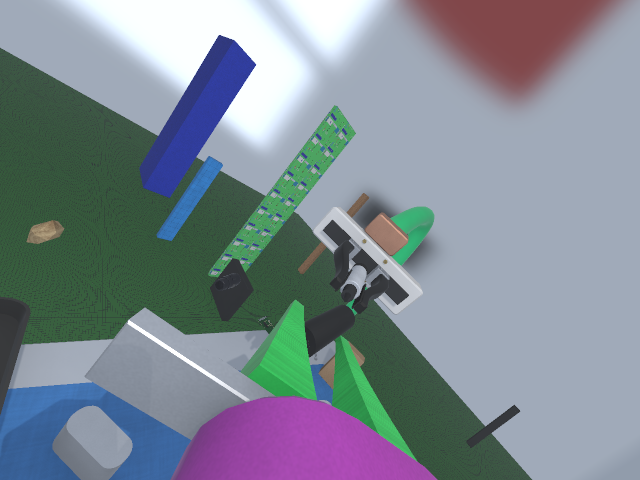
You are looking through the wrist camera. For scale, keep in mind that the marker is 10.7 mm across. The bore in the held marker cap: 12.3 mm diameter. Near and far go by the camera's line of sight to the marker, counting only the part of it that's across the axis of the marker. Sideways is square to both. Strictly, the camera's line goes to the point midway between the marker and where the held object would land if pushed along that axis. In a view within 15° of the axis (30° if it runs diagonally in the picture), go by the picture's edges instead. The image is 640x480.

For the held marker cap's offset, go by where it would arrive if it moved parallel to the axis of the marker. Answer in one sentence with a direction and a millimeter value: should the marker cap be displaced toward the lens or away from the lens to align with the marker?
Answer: It should be displaced 5.0 mm toward the lens.
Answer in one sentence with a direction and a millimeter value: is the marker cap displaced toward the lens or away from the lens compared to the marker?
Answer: It is displaced 5.0 mm away from the lens.
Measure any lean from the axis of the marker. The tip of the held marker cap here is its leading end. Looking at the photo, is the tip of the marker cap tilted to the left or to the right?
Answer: To the right.
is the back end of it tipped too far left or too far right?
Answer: left
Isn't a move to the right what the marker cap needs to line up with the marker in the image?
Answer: No
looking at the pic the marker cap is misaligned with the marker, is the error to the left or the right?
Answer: to the right
